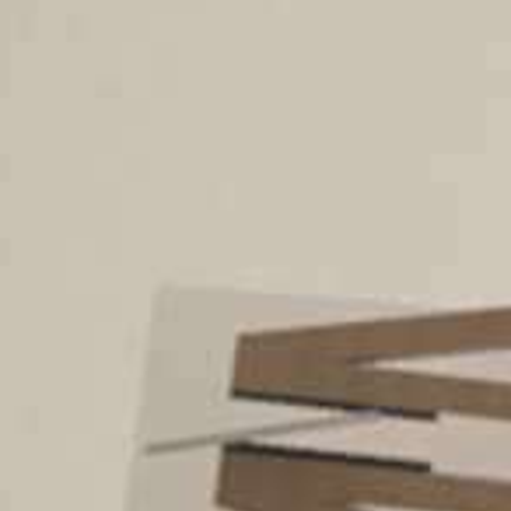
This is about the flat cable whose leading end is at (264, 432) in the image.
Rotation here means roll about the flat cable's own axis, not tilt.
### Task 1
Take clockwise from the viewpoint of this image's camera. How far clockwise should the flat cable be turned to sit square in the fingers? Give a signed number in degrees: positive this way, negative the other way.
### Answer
16
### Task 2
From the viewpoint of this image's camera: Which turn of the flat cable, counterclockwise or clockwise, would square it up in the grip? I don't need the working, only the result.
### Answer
Clockwise
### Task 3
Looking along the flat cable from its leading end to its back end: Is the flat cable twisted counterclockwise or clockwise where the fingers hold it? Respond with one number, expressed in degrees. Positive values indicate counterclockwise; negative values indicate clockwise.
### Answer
16
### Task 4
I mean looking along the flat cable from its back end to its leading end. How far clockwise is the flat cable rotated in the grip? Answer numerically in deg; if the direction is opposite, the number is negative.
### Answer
16
